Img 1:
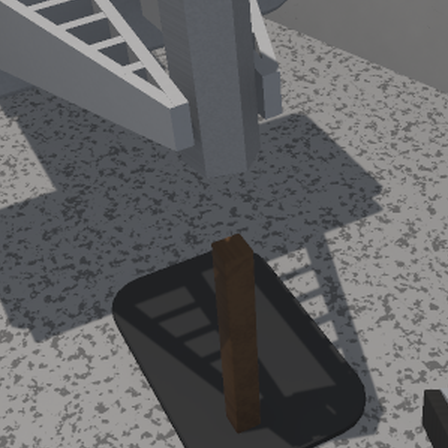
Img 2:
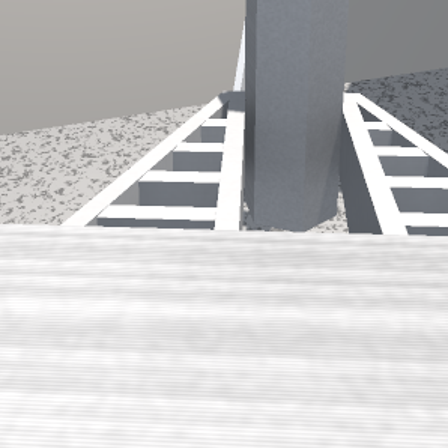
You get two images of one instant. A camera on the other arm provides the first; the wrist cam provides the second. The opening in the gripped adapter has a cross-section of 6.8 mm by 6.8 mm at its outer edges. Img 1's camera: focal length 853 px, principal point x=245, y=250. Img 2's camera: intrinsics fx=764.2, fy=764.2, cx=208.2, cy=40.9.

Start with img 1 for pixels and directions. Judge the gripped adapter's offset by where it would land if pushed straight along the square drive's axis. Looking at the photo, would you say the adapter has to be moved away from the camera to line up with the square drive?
Yes
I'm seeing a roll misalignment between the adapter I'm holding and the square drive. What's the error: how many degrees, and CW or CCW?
12.6° CCW
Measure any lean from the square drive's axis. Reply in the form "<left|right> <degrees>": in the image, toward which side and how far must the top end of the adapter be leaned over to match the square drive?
right 2.0
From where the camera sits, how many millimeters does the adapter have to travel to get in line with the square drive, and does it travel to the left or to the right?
1 mm, to the right
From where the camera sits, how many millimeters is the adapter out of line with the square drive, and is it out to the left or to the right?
1 mm, to the left
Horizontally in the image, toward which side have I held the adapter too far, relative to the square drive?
The left.
